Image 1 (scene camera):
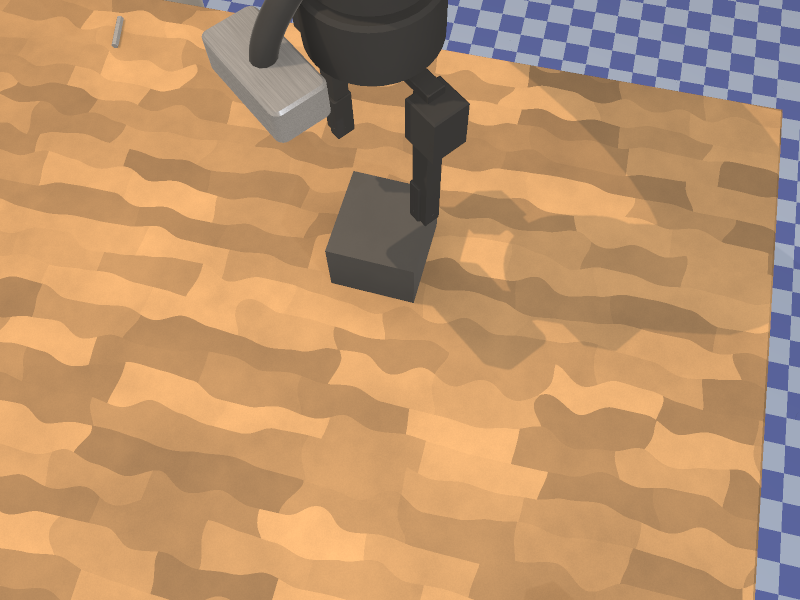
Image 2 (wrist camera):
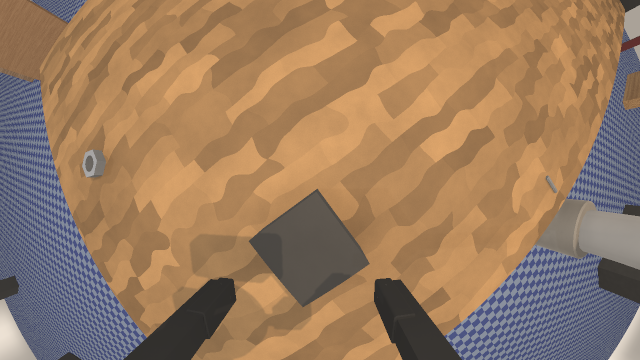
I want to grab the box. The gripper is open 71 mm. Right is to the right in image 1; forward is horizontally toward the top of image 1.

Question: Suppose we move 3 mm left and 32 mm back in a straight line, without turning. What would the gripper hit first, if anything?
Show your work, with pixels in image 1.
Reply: Path of the gripper's tip: [381, 170] to [376, 214]
Height above the table: 110 mm to 110 mm
Nothing is in the way.
Answer: Nothing
